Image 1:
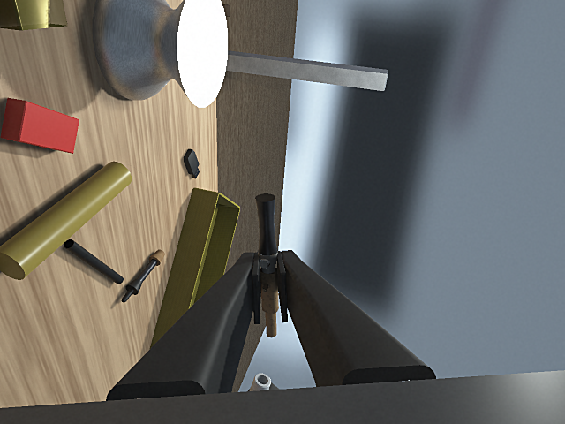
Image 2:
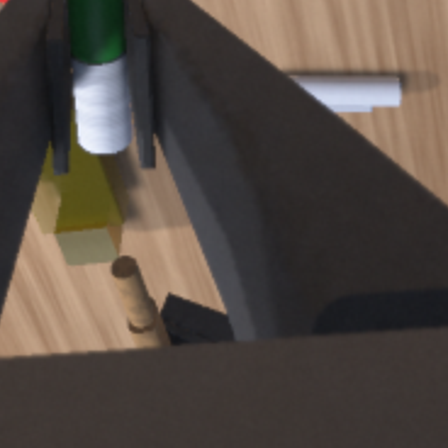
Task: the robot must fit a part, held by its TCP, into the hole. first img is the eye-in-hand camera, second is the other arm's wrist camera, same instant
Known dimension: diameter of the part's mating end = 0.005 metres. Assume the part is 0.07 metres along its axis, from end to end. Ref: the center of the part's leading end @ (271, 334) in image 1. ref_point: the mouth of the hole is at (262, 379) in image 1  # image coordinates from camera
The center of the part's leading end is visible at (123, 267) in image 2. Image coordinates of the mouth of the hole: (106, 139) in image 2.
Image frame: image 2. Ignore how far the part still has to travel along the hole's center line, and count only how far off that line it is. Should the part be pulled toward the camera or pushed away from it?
pulled
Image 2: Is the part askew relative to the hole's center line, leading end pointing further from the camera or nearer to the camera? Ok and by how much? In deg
Nearer, 15.4°
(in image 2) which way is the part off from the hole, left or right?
right
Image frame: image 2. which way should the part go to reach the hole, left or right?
left
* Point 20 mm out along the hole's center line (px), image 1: (274, 350)
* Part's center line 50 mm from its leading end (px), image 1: (267, 242)
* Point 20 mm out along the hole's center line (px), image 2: (114, 240)
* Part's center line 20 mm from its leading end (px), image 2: (147, 328)
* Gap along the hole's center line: 29 mm
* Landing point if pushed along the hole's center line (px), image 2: (112, 126)
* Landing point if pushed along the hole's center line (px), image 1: (255, 377)
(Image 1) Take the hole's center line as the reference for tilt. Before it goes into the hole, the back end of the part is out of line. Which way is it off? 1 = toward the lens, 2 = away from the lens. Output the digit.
1
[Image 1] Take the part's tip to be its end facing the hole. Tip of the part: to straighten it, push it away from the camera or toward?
Toward
